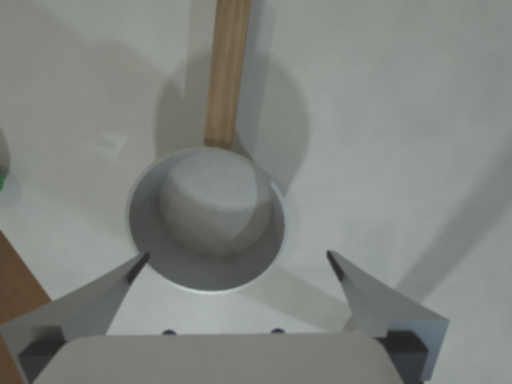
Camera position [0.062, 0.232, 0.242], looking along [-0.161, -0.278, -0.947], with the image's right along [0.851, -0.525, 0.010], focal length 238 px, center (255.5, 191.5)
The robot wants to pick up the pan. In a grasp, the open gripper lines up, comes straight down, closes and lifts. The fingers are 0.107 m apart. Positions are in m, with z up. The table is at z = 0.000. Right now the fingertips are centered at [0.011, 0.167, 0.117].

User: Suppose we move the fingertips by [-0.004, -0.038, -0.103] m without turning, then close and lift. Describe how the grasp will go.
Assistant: It swings in the fingers, since they grip too far from its center of mass.

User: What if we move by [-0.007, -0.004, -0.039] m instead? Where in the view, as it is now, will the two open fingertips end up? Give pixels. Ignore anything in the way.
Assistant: [166, 233] and [305, 232]

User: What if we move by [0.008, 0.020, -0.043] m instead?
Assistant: [164, 197] and [307, 196]

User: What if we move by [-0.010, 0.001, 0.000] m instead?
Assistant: [135, 261] and [310, 259]

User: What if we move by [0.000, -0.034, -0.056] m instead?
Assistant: [201, 246] and [324, 244]
